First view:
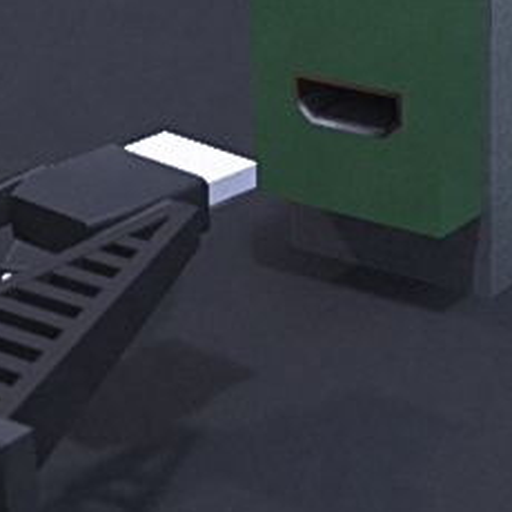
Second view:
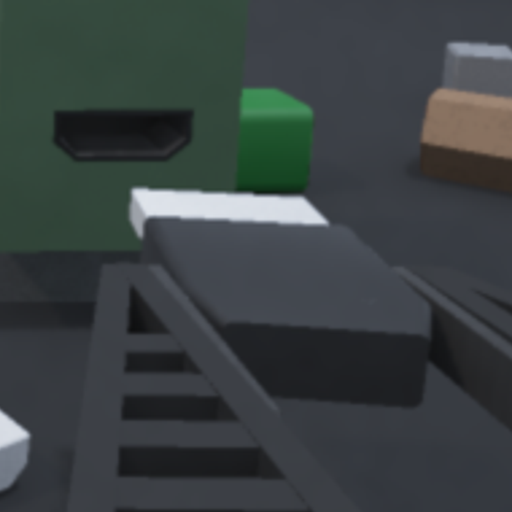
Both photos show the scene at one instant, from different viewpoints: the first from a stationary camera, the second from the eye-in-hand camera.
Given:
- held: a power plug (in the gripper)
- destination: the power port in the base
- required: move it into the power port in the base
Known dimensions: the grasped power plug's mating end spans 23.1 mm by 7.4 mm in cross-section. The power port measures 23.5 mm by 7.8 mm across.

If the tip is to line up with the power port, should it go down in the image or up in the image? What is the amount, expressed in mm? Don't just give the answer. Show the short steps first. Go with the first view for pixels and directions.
Tip at (211, 166), power port at (346, 106)
Gap along the axis ≈ 41.9 mm
Pushed straight in, it lands at (343, 99)
Its miss has a component of 7.8 px up in the image
Scale that way ≈ 5.15 px/mm
Offset = 7.8 / 5.15 = 1.5 mm
Answer: down, 1.5 mm
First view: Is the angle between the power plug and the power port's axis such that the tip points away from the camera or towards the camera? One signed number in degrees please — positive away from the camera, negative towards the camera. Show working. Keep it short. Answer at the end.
If it were straight, the power plug would be seen about 44° from end-on
It's seen about 50° from end-on
Its back end leans 50 - 44 = 6° away from the camera, so its tip points towards the camera
Answer: -6
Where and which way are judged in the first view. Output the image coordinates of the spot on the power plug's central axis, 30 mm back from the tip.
(88, 215)
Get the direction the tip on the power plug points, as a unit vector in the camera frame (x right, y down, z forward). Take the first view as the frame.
[0.67, -0.31, 0.67]
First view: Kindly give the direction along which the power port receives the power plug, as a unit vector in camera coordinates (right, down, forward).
[0.57, -0.34, 0.75]
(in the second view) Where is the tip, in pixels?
(213, 218)
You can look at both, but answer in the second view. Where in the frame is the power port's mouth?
(122, 135)
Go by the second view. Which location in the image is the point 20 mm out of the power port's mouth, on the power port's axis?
(161, 173)
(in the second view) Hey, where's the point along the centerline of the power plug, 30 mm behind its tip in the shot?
(290, 322)
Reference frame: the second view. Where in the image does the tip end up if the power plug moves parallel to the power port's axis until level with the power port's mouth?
(119, 128)
